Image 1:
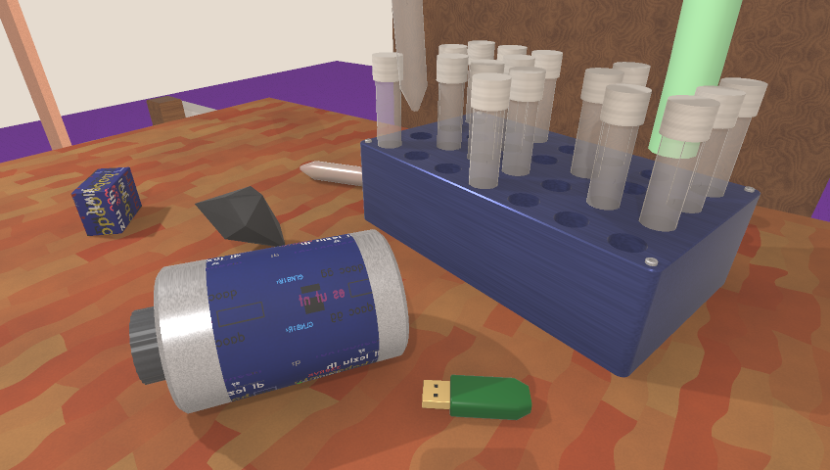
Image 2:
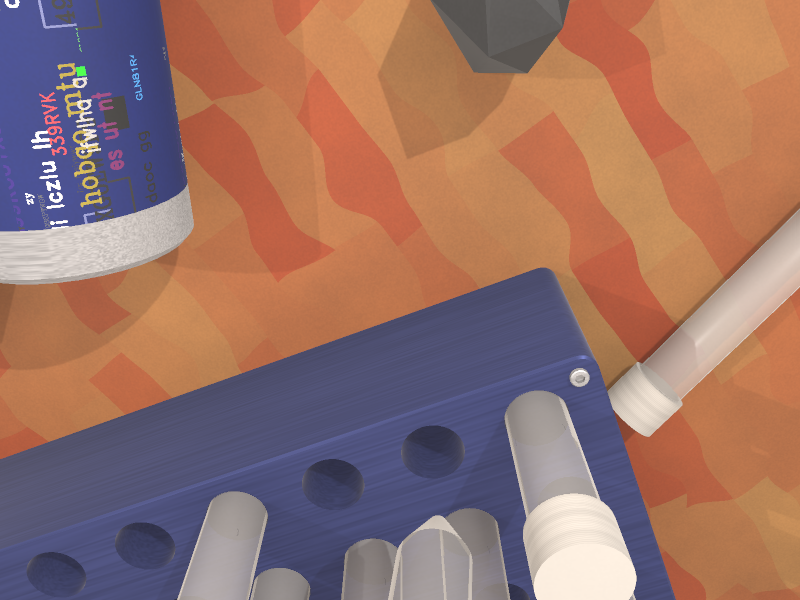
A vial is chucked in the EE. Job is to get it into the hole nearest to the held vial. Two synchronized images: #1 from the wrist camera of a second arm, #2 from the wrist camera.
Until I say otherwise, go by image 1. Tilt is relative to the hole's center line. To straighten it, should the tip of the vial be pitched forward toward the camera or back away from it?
The tip should be pitched forward toward the camera.
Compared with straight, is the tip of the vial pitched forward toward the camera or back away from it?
The tip is pitched back away from the camera.
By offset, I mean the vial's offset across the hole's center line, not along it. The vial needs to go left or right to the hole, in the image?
Right
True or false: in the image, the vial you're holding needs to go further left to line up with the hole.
False
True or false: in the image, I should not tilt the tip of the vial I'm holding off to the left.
False
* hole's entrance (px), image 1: [416, 155]
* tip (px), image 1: [415, 110]
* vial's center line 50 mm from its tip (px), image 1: [408, 23]
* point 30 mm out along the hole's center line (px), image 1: [417, 109]
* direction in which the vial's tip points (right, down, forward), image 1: [0.07, 0.79, 0.61]
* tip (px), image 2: [438, 523]
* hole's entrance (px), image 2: [432, 452]
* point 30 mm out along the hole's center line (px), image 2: [437, 528]
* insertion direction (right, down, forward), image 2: [0.00, -0.41, 0.91]
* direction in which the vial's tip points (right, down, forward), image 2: [0.10, -0.29, 0.95]
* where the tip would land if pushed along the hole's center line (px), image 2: [433, 448]
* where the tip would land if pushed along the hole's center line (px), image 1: [415, 155]
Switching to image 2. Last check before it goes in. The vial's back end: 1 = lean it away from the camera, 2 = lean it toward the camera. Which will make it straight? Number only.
1
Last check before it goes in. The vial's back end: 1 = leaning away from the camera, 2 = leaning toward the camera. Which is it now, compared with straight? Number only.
2
